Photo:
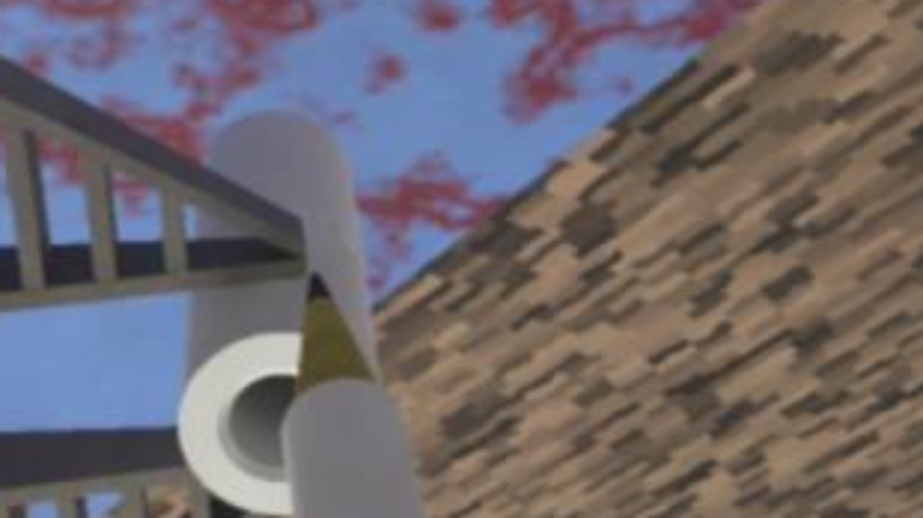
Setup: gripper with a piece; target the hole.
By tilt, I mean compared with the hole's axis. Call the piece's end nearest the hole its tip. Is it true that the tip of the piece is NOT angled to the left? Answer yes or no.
no

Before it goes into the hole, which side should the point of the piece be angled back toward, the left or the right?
It should be angled back toward the right.

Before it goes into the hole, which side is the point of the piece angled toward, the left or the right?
It's angled toward the left.

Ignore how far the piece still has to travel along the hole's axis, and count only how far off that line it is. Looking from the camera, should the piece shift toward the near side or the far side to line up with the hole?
Far side

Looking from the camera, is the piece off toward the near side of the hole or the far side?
Near side

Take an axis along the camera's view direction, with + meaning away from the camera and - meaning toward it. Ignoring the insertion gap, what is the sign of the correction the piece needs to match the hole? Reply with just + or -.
+

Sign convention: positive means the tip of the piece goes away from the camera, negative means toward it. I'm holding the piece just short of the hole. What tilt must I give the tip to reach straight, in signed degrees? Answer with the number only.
8

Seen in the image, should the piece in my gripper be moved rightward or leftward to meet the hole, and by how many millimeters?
Leftward, 3.1 mm

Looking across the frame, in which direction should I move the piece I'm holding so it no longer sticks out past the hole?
To the left.
